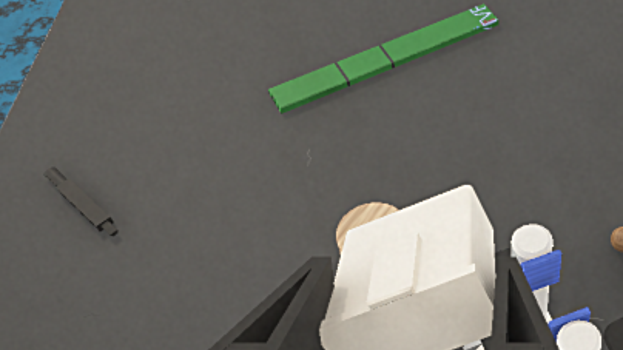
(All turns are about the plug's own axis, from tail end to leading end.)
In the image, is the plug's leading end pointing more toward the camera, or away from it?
away

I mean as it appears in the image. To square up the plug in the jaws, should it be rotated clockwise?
yes

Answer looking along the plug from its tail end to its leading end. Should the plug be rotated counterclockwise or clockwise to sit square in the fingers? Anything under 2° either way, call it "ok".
clockwise

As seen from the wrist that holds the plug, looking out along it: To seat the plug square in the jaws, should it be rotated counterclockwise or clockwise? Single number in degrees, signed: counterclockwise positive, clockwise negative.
-22.1
